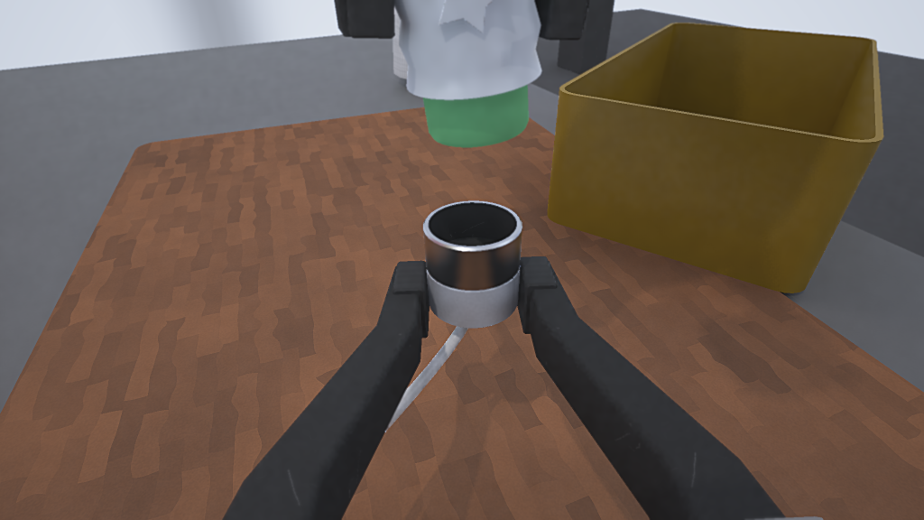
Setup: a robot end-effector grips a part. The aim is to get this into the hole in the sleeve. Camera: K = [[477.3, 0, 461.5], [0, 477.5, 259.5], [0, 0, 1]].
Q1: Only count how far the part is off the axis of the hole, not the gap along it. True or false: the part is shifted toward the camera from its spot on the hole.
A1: True

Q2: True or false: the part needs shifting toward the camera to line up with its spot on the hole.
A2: False

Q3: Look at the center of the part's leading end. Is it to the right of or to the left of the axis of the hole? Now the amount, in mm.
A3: 2 mm right

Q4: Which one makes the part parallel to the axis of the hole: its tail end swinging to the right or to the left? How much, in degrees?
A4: 6 degrees right

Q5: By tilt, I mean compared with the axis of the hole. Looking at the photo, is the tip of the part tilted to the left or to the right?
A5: To the right.

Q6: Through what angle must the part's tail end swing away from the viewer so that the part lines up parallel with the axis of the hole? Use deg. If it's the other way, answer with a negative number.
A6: +3

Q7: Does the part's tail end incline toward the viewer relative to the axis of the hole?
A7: yes
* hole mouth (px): (472,222)
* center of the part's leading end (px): (478,127)
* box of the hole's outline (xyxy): [428, 202, 517, 246]
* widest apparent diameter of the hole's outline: 89 px
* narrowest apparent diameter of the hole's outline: 44 px
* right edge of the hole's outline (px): (517,222)
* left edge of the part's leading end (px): (431,132)
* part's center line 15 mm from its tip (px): (471,56)
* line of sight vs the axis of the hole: 61 degrees
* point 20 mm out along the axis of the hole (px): (471,146)
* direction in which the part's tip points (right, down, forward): [0.12, 0.80, 0.59]
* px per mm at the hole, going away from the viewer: 2.0

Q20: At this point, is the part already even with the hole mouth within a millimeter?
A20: no
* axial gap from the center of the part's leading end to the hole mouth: 25 mm
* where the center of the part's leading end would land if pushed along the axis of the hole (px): (478,225)
